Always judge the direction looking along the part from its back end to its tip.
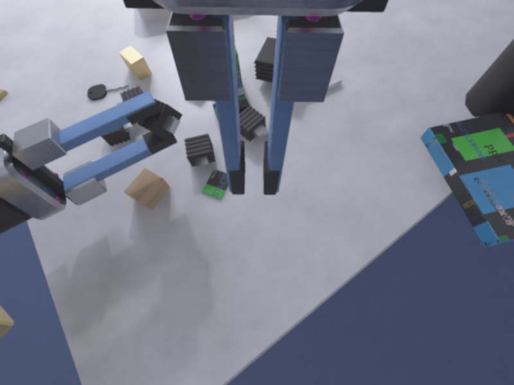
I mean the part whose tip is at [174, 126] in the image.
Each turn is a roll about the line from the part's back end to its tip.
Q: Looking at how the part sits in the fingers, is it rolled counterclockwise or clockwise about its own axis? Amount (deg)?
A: 27.5° clockwise
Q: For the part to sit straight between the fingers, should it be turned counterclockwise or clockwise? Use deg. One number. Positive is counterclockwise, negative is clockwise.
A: +27.5
